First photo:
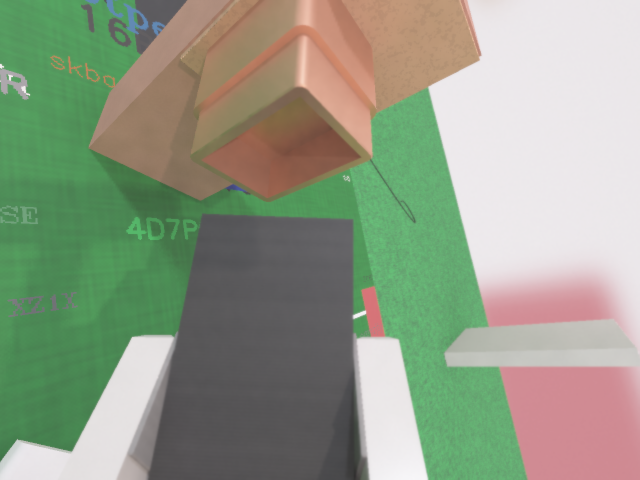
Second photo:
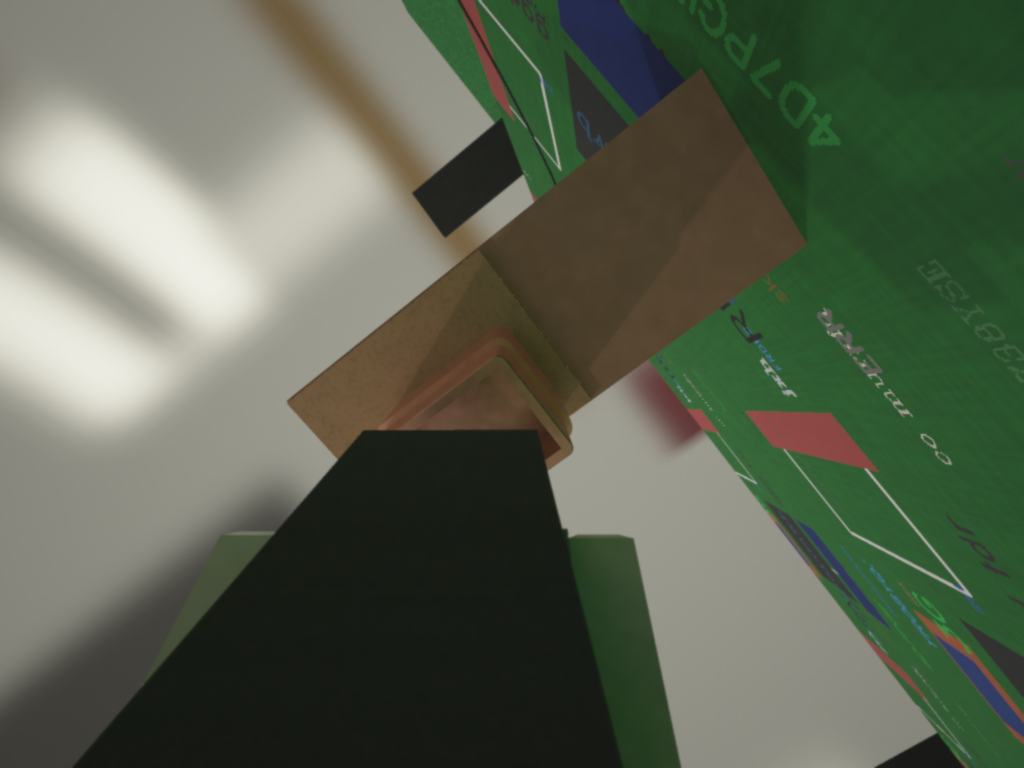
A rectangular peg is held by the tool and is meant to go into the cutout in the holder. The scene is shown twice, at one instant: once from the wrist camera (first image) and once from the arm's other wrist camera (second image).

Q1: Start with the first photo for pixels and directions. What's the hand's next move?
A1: Turn the rectangular peg 38 degrees counterclockwise, as seen from its rear end. Shift the rectangular peg 2.6 mm left and 2.1 mm closer to the camera. Then push it straight in.
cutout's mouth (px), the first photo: (280,158)
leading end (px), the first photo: (282,236)
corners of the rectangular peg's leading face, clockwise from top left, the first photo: (202,213), (353,219), (345,253), (228,249)
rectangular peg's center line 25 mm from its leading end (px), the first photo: (274,328)
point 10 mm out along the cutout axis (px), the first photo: (277,186)
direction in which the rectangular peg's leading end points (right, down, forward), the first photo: [0.04, -0.92, 0.38]
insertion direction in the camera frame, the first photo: [0.02, -0.92, 0.40]
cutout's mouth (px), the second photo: (470,453)
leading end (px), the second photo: (451,483)
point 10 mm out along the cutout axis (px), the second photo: (467,467)
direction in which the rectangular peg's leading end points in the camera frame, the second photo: [-0.03, -0.22, 0.98]
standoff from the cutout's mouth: 24.6 mm
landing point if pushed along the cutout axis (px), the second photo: (461,444)
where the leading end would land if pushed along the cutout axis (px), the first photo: (288,163)
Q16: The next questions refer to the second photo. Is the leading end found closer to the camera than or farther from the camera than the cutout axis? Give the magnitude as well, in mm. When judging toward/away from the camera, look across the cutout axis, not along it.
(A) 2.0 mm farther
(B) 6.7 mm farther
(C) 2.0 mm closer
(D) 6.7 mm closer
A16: C
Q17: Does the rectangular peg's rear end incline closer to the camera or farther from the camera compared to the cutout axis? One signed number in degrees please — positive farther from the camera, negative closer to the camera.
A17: -1
